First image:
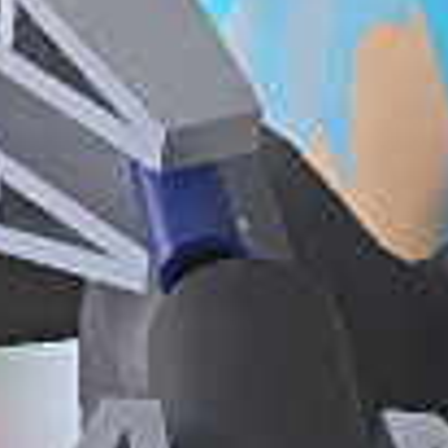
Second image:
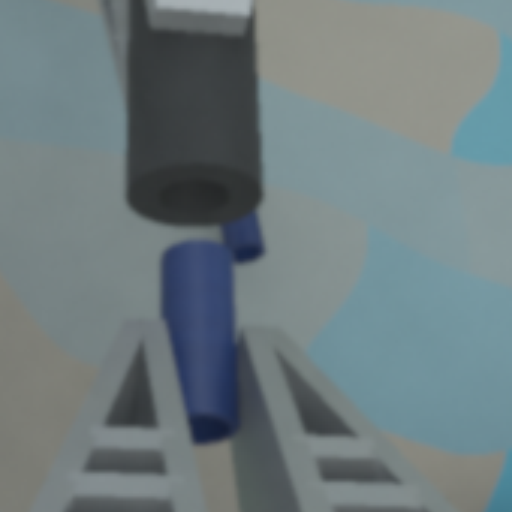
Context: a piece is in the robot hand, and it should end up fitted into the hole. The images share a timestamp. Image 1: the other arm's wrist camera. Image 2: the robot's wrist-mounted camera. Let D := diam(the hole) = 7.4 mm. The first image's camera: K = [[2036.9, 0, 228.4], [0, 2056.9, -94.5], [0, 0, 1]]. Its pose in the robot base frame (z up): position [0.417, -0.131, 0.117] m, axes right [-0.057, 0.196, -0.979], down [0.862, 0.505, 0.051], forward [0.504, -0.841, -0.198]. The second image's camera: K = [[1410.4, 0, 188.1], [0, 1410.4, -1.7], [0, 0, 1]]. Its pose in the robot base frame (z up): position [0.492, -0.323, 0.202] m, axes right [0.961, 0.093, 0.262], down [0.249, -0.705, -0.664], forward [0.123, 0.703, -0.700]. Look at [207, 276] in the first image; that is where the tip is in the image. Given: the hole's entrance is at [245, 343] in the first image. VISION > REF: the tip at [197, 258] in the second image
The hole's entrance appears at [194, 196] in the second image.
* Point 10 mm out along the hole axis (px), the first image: [235, 266]
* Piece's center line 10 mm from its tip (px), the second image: [198, 353]
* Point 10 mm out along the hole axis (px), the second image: [196, 289]
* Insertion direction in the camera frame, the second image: [-0.01, -0.82, 0.58]
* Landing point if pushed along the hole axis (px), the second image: [195, 186]
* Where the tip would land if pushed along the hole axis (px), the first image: [214, 337]
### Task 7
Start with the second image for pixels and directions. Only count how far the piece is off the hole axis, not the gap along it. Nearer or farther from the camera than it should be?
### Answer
nearer
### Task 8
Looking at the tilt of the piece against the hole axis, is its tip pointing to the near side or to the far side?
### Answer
Far side
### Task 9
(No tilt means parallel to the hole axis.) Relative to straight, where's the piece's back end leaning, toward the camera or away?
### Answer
It's leaning toward the camera.
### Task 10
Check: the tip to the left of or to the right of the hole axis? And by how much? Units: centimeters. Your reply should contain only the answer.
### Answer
0.01 cm right
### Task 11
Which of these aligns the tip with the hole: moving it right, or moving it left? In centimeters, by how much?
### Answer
0.01 cm left
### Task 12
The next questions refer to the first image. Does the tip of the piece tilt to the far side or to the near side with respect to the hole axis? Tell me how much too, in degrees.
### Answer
2.5 degrees to the far side
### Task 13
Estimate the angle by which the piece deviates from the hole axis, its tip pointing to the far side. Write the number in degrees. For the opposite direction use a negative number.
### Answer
2.5
